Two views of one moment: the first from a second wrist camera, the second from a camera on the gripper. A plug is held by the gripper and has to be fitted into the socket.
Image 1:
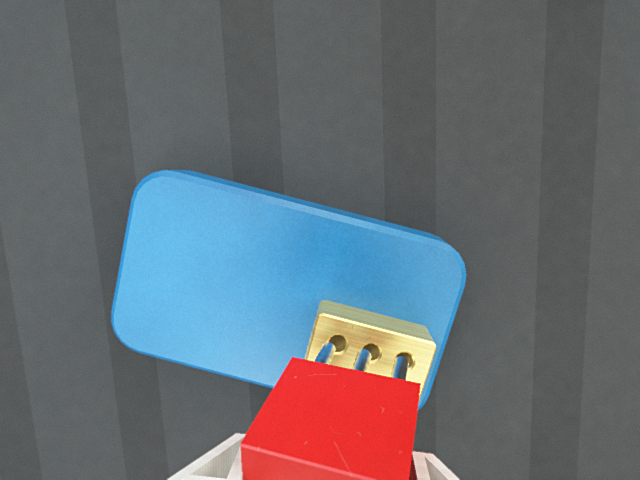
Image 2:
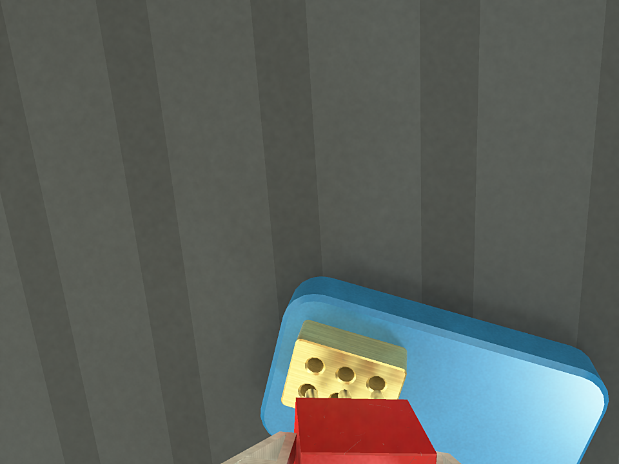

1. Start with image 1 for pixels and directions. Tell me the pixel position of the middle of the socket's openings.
x=366, y=368
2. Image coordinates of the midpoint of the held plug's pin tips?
x=363, y=370
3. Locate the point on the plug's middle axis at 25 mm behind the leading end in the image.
x=334, y=458
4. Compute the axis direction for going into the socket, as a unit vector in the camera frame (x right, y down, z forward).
[0.05, -0.17, 0.98]
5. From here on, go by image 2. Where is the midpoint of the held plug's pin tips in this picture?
x=343, y=411
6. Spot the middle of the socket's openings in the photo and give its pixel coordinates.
x=341, y=388
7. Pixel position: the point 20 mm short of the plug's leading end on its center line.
x=355, y=454
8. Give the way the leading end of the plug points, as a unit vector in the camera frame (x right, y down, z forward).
[-0.07, -0.14, 0.99]
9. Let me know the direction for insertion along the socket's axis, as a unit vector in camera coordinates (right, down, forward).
[0.17, -0.31, 0.94]
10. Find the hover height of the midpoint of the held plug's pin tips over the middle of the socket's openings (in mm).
6.0 mm
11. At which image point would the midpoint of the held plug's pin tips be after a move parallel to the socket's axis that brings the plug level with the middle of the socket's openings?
x=346, y=396
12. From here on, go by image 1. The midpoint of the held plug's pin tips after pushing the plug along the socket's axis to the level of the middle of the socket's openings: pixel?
x=361, y=359
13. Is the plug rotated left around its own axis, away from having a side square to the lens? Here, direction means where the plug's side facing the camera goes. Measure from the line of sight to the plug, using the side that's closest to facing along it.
Yes
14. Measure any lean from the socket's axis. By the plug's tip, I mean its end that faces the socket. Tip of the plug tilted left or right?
Right
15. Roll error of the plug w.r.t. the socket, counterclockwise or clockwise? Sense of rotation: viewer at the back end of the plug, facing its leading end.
Counterclockwise
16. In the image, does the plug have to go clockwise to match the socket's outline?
Yes.
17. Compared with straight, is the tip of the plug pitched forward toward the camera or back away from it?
The tip is pitched forward toward the camera.
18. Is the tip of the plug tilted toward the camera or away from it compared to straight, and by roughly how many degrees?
Toward the camera, 9°
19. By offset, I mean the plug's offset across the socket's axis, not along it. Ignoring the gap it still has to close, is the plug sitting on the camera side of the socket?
Yes
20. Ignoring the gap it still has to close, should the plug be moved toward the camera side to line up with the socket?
No
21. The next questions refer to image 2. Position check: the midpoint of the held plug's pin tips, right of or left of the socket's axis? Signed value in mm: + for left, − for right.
-1.4
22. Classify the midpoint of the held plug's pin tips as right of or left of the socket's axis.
Right
